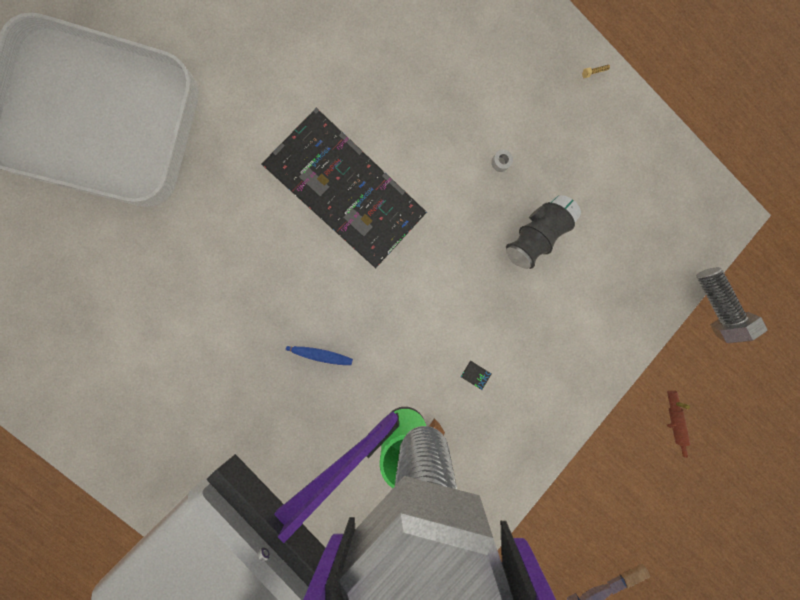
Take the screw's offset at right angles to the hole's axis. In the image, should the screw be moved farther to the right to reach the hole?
No

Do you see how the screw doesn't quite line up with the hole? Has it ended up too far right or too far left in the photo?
It's ended up too far right.

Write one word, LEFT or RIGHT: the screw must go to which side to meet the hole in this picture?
LEFT

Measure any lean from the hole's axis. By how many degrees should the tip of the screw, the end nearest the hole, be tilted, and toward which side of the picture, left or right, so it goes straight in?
4.7° to the left

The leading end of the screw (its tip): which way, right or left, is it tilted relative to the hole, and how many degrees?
Right, 4.7°

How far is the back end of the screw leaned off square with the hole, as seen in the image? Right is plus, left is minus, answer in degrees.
-4.7°

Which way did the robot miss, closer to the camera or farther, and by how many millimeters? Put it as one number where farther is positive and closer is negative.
-6.5 mm
